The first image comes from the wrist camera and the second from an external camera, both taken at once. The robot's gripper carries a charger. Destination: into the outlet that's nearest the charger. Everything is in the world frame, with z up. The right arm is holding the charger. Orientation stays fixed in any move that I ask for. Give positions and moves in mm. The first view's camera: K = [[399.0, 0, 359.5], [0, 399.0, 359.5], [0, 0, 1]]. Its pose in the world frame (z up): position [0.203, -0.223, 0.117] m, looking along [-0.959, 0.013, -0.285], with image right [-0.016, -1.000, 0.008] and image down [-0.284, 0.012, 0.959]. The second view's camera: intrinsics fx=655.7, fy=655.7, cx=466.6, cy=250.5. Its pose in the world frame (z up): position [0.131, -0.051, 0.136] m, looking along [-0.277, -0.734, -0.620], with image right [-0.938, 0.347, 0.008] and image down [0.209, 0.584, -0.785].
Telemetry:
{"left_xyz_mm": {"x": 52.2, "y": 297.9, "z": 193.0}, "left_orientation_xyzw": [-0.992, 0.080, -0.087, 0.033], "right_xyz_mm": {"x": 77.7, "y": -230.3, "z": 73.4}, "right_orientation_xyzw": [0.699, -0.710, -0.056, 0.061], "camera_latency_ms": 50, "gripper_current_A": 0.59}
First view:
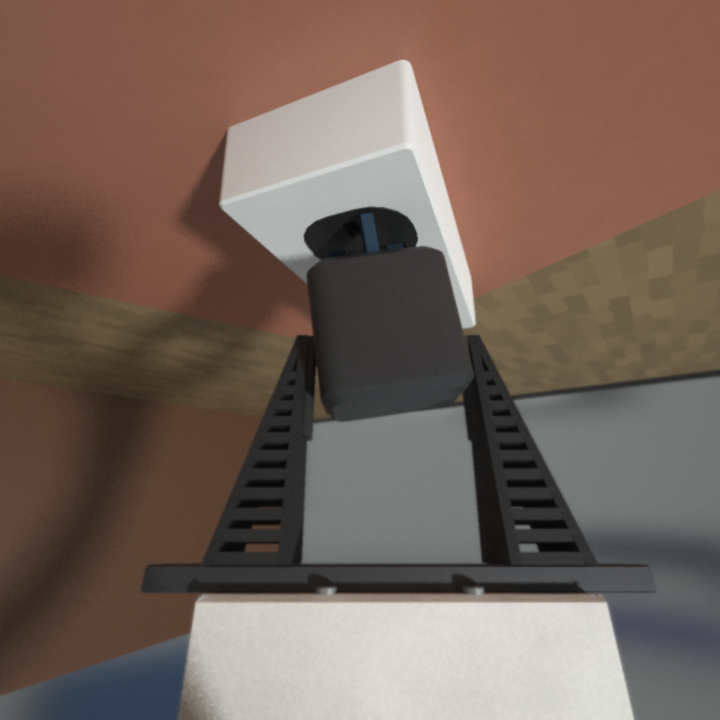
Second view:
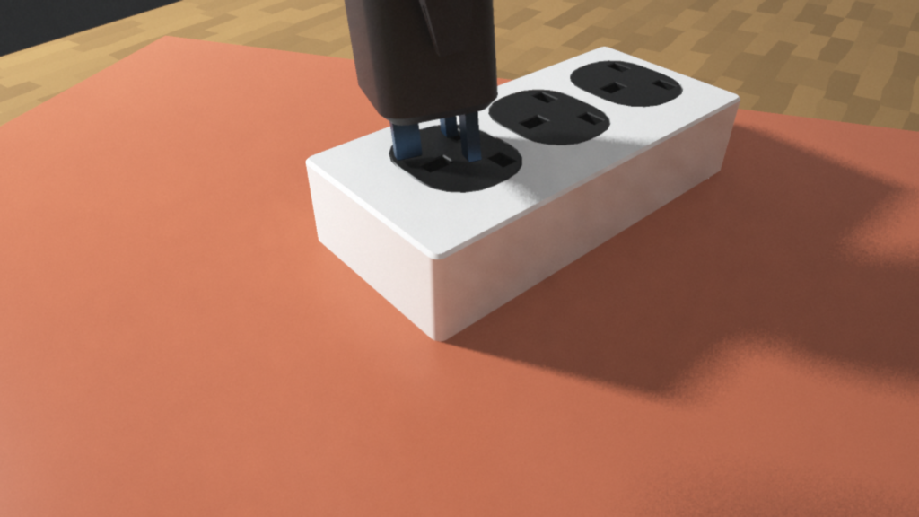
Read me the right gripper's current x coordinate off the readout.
77.7
